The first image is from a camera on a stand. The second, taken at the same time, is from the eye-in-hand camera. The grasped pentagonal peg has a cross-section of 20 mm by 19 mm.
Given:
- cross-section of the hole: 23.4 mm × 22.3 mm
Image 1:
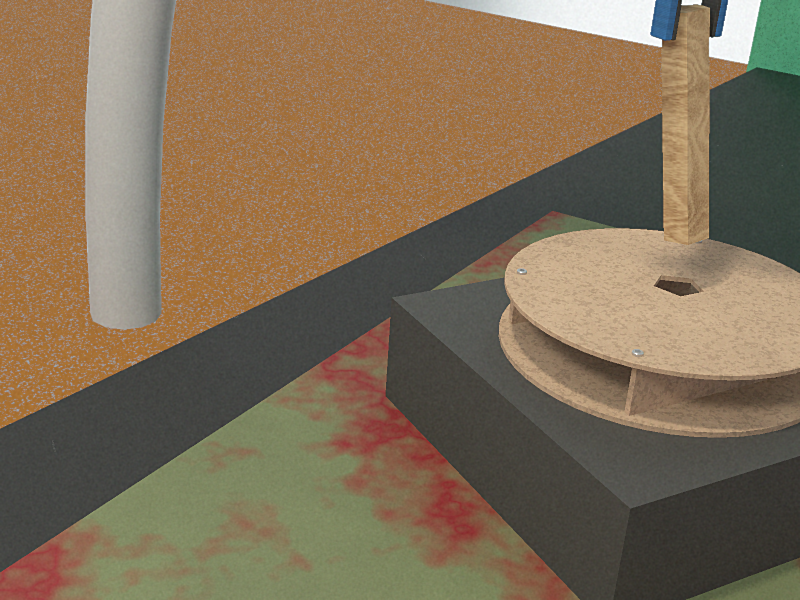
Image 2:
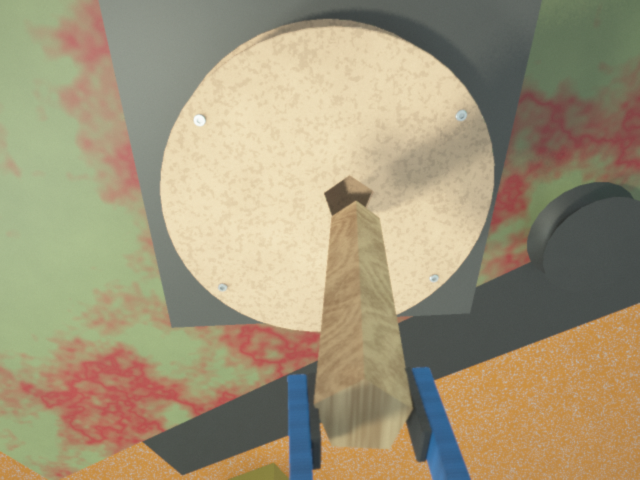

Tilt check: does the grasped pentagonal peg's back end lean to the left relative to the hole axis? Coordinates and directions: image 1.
Yes
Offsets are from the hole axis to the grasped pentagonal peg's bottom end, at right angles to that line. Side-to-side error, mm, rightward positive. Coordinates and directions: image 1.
-0.8 mm
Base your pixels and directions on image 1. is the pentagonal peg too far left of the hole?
yes
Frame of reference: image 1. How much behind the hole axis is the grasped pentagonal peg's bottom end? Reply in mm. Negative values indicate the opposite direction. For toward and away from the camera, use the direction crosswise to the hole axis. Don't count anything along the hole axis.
0.1
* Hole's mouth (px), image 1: (678, 285)
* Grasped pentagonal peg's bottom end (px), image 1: (685, 236)
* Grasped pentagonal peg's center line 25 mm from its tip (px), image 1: (685, 185)
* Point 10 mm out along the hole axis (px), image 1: (681, 266)
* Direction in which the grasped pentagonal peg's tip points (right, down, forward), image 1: [0.11, 0.91, 0.40]
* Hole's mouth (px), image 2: (348, 199)
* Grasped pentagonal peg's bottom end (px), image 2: (355, 224)
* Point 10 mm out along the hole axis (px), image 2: (351, 209)
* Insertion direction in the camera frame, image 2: [-0.08, -0.52, 0.85]
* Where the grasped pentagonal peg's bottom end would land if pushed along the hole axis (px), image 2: (347, 198)
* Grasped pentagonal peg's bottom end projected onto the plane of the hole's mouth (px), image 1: (676, 285)
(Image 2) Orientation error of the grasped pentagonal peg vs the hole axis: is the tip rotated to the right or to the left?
Right
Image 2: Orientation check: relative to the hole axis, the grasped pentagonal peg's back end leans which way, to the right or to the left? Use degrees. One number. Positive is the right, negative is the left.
-5
